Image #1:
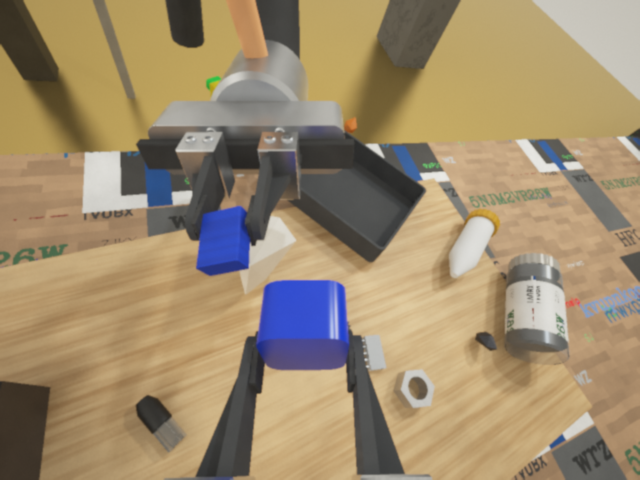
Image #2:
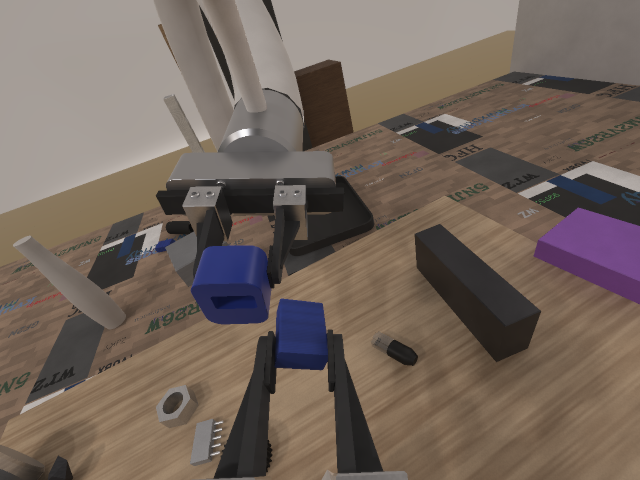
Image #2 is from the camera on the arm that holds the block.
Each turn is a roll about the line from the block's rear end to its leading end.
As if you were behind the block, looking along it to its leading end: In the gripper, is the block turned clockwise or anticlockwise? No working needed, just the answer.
Clockwise

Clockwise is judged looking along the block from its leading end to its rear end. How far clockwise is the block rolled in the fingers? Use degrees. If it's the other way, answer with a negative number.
-16

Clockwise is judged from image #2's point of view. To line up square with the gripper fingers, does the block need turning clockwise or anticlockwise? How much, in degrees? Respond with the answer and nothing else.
Anticlockwise, 16°

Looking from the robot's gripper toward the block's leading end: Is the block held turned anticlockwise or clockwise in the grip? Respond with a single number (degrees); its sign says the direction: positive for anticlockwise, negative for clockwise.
-16
